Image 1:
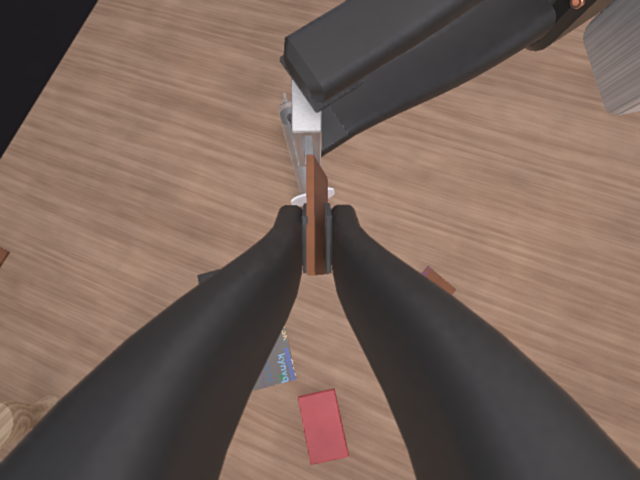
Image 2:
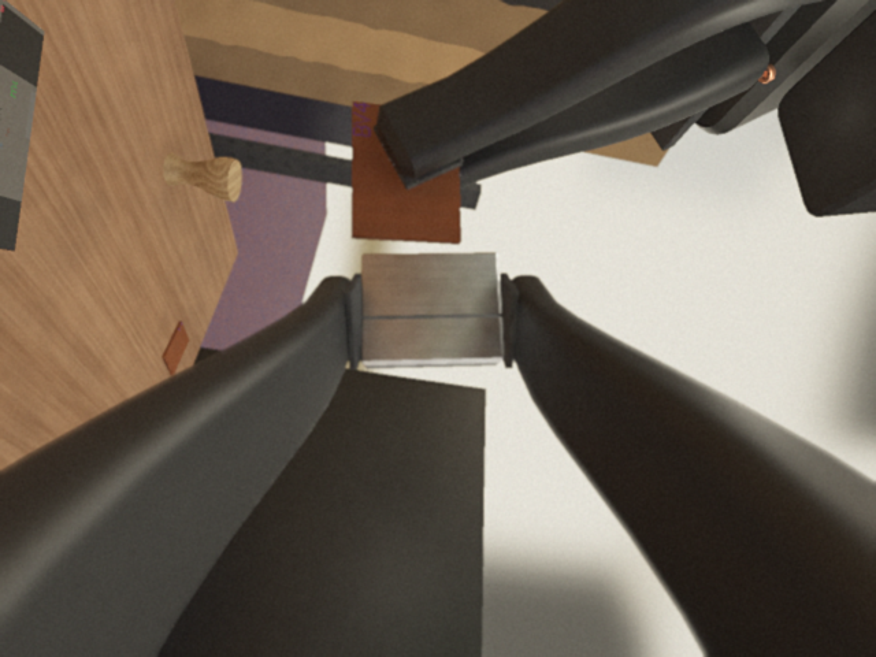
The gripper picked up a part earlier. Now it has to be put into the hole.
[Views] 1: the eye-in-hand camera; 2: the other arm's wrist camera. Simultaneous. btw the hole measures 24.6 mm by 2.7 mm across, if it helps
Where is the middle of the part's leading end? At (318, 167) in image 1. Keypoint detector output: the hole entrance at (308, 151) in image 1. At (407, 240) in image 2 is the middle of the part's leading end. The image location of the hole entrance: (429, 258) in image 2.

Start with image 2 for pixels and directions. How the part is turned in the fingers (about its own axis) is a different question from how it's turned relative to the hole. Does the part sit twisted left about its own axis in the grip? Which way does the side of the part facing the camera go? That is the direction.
no
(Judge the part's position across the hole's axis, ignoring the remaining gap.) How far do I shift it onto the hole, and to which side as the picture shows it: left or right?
4.7 mm to the right
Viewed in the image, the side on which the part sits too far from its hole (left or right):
Left
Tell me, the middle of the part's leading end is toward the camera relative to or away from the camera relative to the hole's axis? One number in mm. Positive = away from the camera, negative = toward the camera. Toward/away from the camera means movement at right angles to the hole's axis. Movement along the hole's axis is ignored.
-2.8
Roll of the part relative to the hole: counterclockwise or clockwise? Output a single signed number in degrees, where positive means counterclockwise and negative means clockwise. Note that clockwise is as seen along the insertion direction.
10
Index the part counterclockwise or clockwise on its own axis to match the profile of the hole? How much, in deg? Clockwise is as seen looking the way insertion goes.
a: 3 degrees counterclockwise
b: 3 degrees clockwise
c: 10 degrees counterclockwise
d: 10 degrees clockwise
d
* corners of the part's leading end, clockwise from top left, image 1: (305, 154), (313, 154), (327, 177), (321, 177)
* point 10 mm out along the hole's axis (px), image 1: (308, 186)
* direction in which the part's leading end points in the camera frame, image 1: [-0.01, -1.00, 0.09]
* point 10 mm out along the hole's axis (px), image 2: (428, 216)
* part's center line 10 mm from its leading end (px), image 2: (406, 198)
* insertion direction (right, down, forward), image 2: [0.03, 0.98, -0.20]
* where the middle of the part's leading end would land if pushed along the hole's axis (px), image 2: (407, 253)
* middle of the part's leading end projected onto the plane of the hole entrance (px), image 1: (317, 157)
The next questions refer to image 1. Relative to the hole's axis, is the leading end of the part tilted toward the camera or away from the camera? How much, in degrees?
0 degrees
